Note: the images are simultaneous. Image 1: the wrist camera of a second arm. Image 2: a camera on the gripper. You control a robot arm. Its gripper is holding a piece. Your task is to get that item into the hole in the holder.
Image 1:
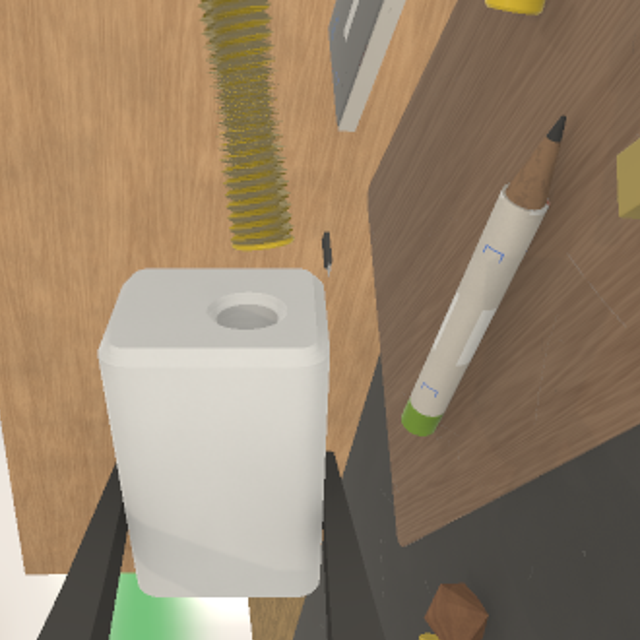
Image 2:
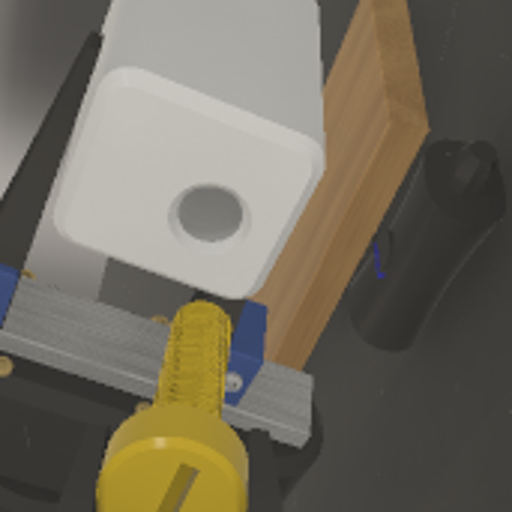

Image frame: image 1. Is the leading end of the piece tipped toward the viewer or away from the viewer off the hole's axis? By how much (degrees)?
13.2 degrees toward
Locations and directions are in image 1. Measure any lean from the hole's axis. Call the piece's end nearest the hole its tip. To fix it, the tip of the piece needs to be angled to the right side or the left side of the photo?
It needs to be angled to the left side.
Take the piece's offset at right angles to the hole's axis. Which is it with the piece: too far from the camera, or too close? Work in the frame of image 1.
Too close to the camera, 9.9 mm.
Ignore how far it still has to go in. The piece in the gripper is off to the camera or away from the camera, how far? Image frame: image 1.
To the camera, 9.9 mm.
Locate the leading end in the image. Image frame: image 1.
x=263, y=244
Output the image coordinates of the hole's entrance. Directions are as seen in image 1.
x=247, y=310
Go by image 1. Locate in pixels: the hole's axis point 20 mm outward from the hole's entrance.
x=243, y=194
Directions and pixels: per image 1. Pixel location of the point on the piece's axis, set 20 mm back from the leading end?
x=245, y=98
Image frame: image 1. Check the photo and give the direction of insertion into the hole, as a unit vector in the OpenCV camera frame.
[0.00, 0.78, 0.63]
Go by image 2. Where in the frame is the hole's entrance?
x=209, y=220
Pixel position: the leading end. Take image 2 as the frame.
x=201, y=327
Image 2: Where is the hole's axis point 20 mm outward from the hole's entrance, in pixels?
x=203, y=292
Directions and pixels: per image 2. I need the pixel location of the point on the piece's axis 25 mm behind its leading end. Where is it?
x=189, y=398
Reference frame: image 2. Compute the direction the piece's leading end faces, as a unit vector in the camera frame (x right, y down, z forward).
[0.04, -0.52, 0.85]
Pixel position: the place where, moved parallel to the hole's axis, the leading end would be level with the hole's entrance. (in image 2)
x=206, y=270
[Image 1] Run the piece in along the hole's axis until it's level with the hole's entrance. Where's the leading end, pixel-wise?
x=264, y=337
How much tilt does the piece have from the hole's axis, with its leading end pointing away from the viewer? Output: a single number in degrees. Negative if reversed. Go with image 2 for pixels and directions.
14.3
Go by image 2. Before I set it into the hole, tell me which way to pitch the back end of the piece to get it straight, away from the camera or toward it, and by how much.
Away from the camera by 14.3°
